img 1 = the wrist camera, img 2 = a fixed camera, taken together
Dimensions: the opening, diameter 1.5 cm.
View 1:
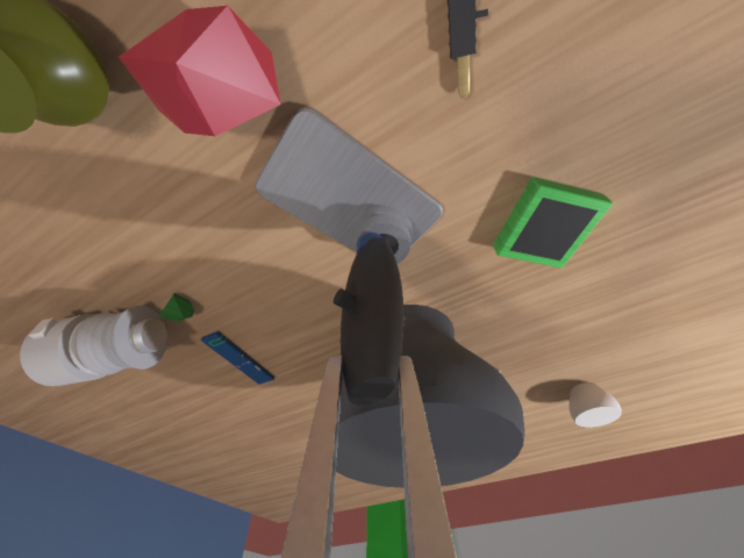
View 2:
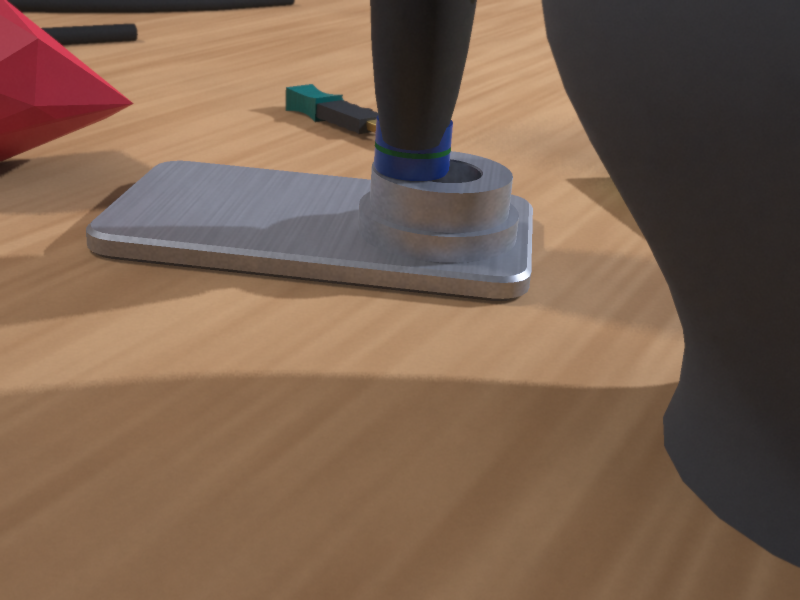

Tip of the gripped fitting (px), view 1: (371, 244)
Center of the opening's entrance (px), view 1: (383, 246)
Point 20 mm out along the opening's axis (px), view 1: (384, 272)
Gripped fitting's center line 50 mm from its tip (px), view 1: (371, 320)
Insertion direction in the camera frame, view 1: [0.00, -0.66, 0.75]
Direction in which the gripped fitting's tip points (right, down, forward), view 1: [0.00, -0.66, 0.75]
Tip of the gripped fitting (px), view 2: (411, 169)
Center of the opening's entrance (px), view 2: (442, 170)
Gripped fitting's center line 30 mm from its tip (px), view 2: (423, 8)
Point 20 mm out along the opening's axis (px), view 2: (451, 65)
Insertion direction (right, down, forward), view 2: [-0.07, 0.91, 0.41]
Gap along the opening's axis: 0.1 mm
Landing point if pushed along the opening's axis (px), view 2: (411, 170)
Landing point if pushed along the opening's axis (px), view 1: (371, 243)
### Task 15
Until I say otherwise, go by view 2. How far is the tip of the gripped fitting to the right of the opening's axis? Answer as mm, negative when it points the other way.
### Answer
-5.9
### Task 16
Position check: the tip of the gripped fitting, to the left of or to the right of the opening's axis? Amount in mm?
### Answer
Left, 5.9 mm
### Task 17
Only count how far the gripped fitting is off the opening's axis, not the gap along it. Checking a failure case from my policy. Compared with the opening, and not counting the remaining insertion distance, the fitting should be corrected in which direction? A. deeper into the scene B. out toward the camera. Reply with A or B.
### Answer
A
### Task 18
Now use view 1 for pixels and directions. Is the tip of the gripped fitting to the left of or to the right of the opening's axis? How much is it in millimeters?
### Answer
Left, 5.9 mm
